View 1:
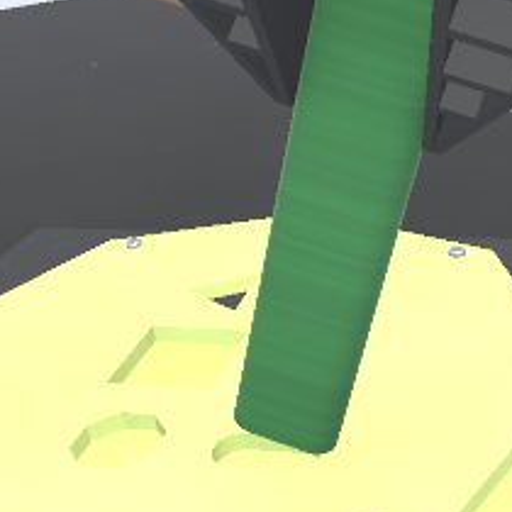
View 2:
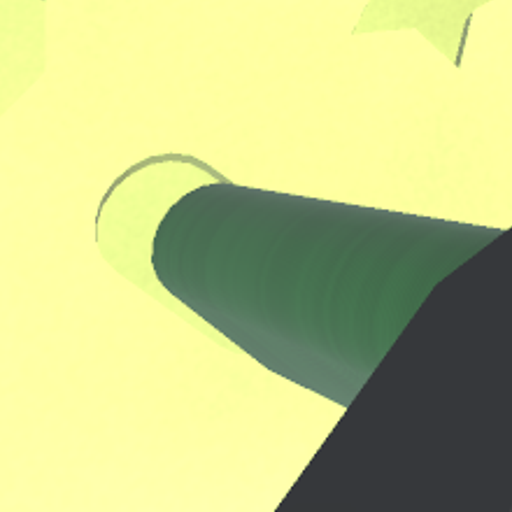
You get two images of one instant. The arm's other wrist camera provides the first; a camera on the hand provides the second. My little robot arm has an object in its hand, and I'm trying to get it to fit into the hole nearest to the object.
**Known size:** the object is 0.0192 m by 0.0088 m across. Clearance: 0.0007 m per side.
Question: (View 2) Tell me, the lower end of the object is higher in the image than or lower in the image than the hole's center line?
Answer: Lower

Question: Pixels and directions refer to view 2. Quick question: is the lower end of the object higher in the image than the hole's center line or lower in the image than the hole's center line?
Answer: Lower

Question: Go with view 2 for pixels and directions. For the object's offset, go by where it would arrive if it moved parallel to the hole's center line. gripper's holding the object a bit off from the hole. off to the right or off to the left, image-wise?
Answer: to the right

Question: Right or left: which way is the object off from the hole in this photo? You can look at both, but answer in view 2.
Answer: It's off to the right.

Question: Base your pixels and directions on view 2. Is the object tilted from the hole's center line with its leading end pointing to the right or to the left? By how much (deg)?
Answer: 15 degrees left

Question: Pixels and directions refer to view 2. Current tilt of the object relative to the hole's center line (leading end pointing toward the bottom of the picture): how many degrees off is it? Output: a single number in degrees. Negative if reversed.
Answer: -10

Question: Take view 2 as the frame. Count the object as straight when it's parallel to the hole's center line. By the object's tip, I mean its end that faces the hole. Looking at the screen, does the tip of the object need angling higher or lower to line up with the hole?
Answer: Lower
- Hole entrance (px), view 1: (266, 451)
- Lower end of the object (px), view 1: (285, 427)
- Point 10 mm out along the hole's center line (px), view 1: (258, 406)
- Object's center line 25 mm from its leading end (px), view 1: (313, 314)
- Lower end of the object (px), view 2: (259, 280)
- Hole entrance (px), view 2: (212, 252)
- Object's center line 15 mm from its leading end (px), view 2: (322, 301)
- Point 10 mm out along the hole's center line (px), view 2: (218, 237)
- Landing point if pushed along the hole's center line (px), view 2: (254, 287)
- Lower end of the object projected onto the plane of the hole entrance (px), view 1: (289, 454)
